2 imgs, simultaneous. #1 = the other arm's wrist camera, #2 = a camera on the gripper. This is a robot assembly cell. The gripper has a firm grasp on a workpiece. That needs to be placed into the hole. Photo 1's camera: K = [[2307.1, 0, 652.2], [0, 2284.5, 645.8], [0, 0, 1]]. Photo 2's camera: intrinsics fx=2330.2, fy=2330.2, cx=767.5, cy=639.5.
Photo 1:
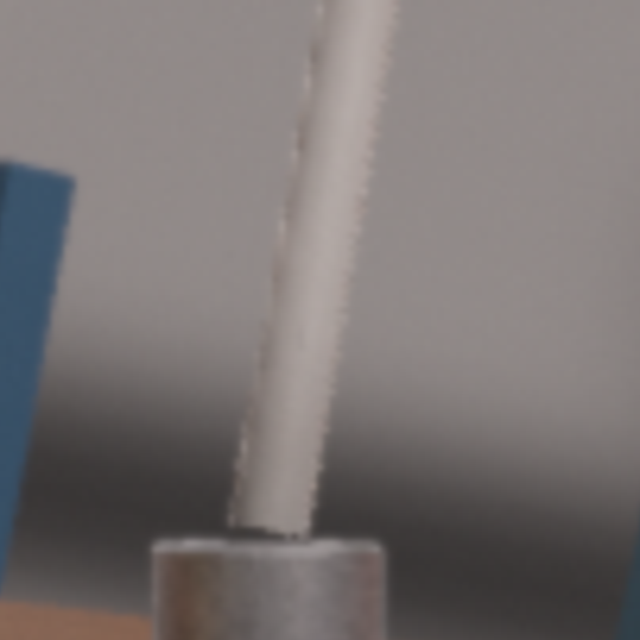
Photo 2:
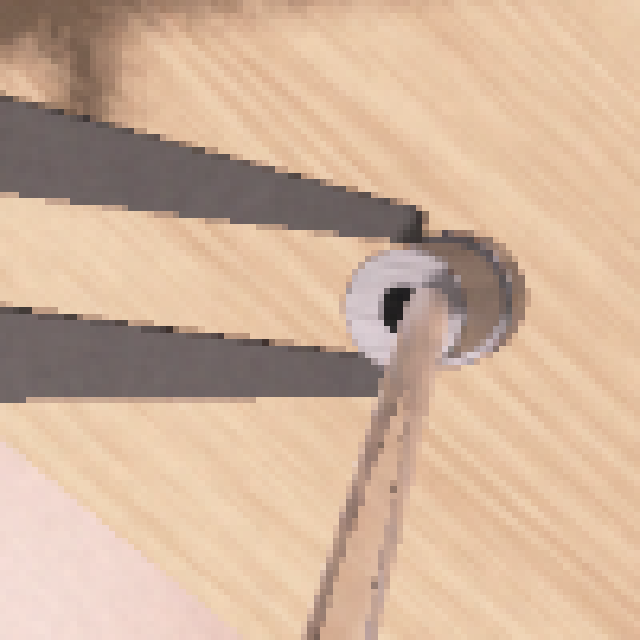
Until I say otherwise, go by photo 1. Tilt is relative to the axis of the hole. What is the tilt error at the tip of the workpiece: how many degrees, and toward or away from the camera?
6° toward the camera
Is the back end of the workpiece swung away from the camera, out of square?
Yes
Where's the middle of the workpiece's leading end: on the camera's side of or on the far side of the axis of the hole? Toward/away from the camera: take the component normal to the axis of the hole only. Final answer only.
Far side
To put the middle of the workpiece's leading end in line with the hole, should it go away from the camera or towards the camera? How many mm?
3.2 mm towards
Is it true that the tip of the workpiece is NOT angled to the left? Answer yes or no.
no
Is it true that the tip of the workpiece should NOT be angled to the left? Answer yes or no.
yes
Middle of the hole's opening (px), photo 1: [267, 543]
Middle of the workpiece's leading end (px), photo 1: [267, 532]
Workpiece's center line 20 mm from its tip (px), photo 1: [313, 262]
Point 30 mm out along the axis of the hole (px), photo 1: [265, 115]
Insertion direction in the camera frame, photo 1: [-0.01, 1.00, 0.08]
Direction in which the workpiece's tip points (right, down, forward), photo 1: [-0.16, 0.99, -0.05]
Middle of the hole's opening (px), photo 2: [404, 309]
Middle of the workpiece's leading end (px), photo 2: [428, 308]
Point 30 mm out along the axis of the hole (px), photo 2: [355, 321]
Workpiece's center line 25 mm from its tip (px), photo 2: [416, 353]
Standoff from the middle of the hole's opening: 0.7 mm
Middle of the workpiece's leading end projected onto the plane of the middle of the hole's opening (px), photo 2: [429, 308]
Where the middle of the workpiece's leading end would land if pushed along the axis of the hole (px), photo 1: [267, 542]
